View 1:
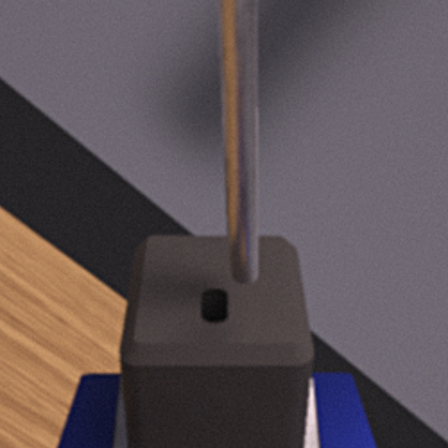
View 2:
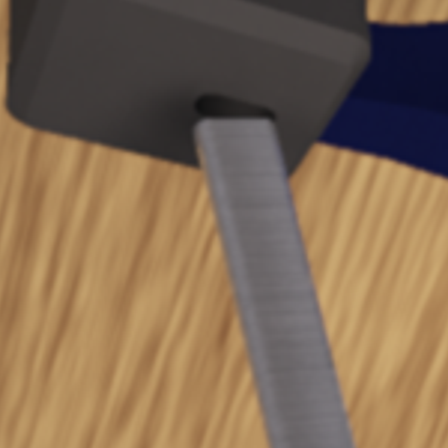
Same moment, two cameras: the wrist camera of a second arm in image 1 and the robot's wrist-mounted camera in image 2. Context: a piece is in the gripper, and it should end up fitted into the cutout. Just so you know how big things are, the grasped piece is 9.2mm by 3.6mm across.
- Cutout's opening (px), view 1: [214, 305]
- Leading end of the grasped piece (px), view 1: [242, 263]
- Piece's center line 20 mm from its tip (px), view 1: [239, 136]
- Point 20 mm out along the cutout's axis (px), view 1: [214, 170]
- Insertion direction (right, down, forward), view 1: [0.00, 0.77, 0.64]
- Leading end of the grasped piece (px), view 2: [233, 127]
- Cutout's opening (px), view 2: [235, 111]
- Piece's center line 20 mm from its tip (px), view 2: [274, 292]
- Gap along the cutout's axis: 6 mm
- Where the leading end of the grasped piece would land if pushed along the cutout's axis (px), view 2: [232, 84]
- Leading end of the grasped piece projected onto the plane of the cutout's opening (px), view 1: [241, 298]
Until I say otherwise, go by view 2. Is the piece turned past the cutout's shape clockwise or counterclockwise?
counterclockwise
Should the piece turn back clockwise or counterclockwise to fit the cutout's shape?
clockwise
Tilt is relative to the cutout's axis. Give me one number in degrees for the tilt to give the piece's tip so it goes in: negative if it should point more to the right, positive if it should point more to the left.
-11°
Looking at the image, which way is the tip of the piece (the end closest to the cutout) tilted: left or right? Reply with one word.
left
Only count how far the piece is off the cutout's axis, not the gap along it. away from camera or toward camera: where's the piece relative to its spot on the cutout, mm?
toward camera, 4 mm
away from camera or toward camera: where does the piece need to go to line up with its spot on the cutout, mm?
away from camera, 4 mm
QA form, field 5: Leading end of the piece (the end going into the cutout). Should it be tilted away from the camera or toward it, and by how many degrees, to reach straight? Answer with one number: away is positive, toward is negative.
7°
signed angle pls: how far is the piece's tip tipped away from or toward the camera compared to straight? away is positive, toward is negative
-7°
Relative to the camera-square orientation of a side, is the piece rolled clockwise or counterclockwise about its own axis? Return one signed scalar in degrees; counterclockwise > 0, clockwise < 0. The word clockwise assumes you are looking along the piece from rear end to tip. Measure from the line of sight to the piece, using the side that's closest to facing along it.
-24
